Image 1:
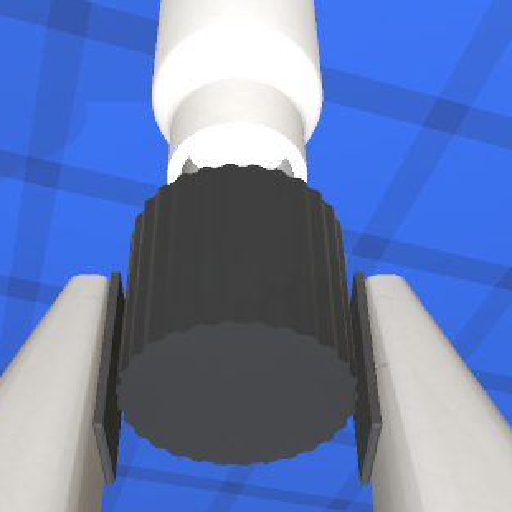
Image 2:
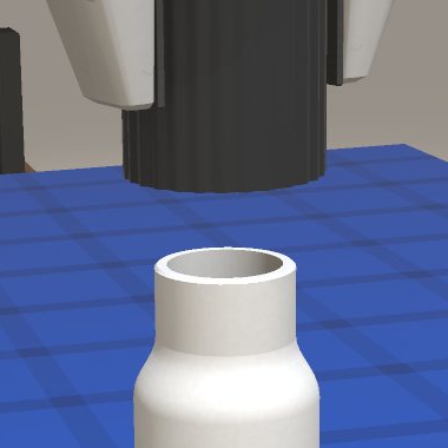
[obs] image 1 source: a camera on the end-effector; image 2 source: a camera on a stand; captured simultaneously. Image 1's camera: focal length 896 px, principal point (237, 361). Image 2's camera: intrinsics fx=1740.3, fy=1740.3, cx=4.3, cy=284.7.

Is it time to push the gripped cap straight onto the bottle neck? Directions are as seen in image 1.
Yes. It's lined up and straight, so guide it straight on.

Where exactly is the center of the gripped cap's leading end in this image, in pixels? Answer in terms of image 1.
(237, 246)

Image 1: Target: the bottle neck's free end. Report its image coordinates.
(237, 182)

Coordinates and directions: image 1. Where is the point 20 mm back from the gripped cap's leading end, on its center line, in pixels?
(237, 381)

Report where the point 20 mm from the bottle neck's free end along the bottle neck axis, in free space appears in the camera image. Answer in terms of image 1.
(237, 299)

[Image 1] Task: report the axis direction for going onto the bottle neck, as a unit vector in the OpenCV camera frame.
[0.00, -0.78, 0.62]

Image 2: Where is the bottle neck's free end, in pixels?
(224, 263)

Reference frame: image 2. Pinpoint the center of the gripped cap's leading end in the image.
(223, 172)

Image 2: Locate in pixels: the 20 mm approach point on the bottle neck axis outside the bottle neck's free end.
(223, 105)

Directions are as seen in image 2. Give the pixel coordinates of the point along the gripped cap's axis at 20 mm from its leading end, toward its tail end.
(222, 9)

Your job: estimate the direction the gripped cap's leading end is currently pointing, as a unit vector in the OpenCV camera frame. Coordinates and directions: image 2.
[0.04, 0.97, 0.26]

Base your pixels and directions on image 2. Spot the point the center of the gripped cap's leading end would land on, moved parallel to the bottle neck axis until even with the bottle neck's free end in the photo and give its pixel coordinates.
(224, 263)

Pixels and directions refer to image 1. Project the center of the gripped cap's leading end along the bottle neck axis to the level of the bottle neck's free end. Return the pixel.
(237, 182)

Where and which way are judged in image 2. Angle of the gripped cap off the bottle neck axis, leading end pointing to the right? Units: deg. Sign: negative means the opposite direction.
0
